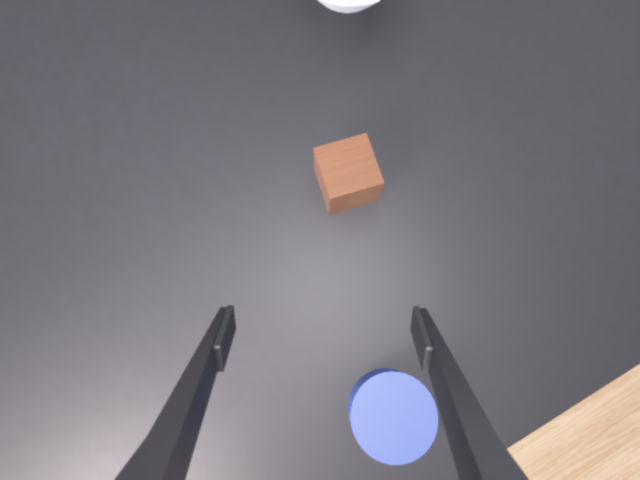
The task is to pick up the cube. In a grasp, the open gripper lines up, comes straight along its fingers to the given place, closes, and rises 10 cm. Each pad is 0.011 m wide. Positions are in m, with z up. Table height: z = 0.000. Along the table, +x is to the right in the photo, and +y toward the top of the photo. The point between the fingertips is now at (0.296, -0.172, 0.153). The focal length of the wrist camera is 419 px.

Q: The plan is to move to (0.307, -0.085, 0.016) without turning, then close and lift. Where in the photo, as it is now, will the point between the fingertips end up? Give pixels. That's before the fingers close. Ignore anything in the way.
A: (338, 203)

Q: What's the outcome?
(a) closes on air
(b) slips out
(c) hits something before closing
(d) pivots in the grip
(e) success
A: b
